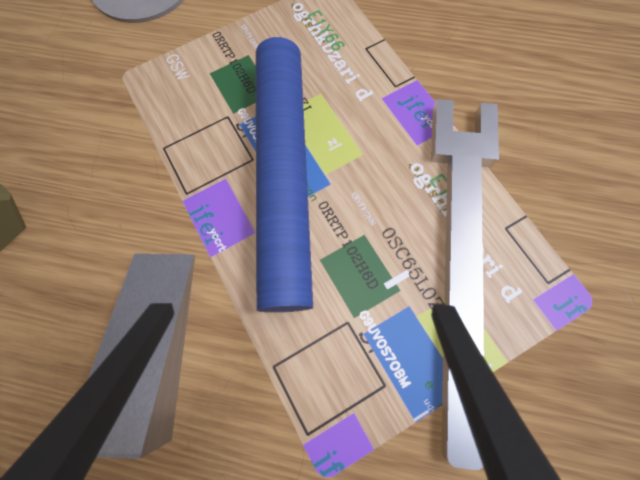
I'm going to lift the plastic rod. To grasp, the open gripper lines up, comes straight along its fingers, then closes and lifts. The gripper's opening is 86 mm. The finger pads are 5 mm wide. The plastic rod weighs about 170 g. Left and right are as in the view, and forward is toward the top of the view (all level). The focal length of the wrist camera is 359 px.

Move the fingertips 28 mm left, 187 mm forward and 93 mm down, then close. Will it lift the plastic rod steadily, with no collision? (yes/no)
no

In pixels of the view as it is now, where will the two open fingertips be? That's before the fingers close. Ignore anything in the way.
(218, 66) and (335, 64)
